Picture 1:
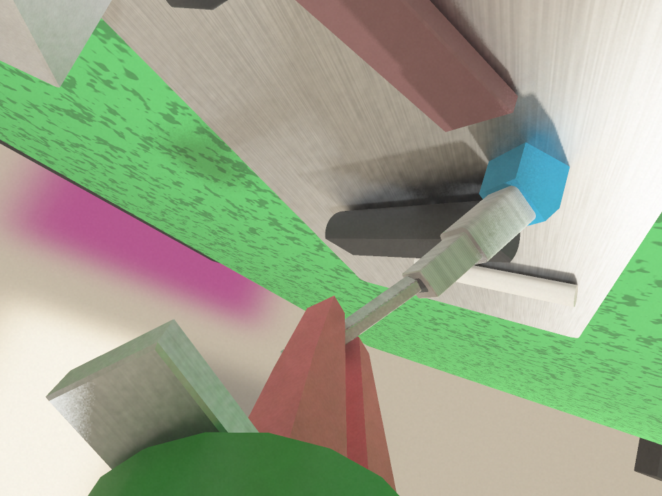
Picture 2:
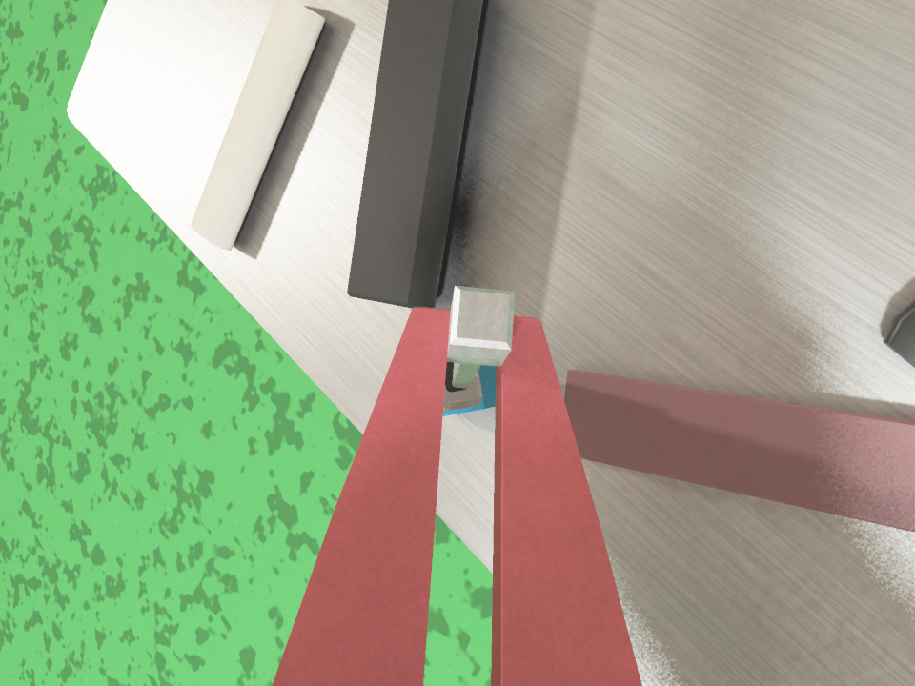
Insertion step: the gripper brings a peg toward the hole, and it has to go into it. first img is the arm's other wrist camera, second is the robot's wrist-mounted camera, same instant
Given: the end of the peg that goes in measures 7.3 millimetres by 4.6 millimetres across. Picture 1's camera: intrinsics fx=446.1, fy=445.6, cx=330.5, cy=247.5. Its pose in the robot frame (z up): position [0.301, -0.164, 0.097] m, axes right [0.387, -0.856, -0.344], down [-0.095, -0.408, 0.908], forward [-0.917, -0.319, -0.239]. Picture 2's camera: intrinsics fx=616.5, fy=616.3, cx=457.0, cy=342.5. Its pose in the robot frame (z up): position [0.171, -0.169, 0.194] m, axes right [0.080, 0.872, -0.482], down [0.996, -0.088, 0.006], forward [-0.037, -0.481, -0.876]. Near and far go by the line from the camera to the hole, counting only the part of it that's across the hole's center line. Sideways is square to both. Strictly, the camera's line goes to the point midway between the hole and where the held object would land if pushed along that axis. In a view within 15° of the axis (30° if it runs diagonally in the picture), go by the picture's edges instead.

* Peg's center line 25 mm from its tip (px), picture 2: (470, 350)
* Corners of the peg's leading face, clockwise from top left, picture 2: (455, 359), (470, 361), (469, 387), (453, 385)
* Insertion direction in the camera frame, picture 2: [-0.03, 0.10, 0.99]
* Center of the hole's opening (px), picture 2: (455, 374)
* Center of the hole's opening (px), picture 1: (418, 285)
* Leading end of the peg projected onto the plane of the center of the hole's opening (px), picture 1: (416, 281)
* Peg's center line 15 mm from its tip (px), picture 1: (379, 307)
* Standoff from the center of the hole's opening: 0.6 mm
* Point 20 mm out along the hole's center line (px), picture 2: (457, 369)
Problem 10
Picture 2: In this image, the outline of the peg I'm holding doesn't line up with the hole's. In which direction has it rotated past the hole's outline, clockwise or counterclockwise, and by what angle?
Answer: Clockwise, 15°.
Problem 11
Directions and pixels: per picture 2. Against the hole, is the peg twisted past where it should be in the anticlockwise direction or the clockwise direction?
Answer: clockwise
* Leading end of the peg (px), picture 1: (414, 282)
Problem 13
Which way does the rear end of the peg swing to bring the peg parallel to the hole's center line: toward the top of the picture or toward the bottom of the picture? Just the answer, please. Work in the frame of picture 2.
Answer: Down
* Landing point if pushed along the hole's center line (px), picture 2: (462, 373)
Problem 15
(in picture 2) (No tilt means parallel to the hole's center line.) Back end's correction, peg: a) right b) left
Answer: b
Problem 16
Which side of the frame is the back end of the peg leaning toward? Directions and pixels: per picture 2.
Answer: Right
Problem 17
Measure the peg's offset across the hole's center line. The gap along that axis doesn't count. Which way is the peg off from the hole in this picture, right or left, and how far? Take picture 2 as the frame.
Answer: Right, 1.8 mm
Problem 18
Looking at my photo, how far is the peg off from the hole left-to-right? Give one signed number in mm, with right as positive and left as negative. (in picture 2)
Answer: +1.8 mm
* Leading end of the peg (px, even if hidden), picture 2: (462, 373)
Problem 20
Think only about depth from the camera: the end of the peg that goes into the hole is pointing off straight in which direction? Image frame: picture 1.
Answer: Toward the camera
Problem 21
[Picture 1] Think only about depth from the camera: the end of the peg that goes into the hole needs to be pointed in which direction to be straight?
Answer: Away from the camera
